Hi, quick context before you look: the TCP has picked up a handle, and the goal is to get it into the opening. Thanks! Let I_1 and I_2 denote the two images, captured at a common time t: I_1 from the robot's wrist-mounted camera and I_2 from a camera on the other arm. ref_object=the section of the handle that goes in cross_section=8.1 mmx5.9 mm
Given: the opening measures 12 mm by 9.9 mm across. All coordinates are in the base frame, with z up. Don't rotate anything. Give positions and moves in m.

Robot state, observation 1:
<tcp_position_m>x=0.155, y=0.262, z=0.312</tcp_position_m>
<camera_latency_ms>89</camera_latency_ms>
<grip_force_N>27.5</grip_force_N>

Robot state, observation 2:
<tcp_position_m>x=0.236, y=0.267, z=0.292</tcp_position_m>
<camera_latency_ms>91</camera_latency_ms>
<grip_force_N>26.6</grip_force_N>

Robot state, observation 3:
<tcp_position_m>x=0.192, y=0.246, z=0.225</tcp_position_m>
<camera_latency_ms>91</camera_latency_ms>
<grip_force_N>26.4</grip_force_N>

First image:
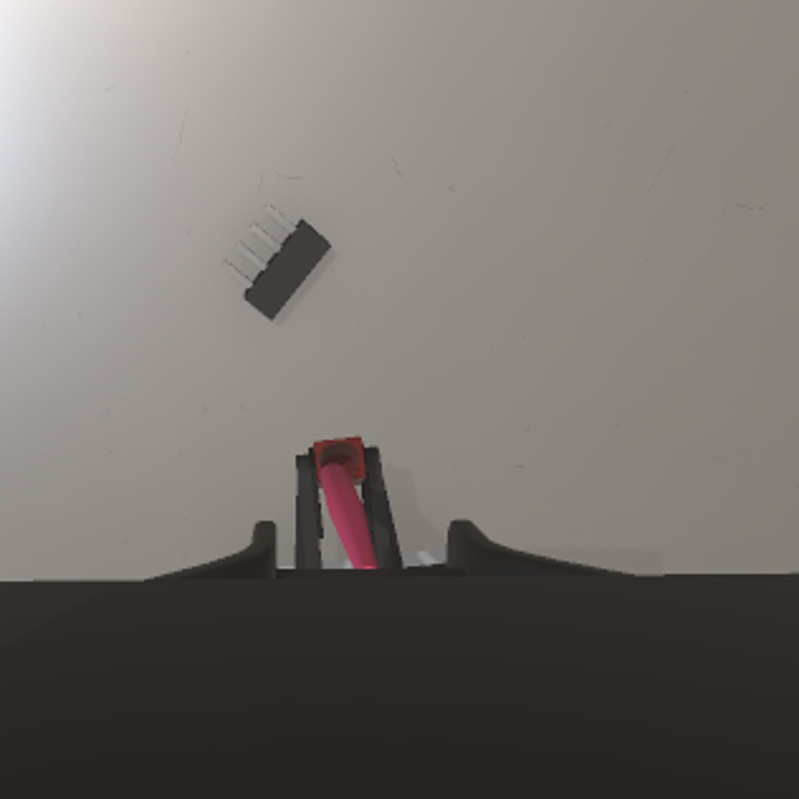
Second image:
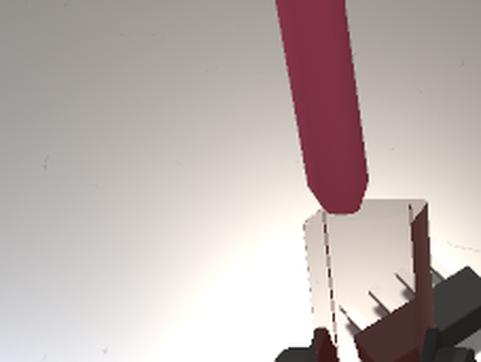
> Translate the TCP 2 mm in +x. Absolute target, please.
x=0.194, y=0.246, z=0.225
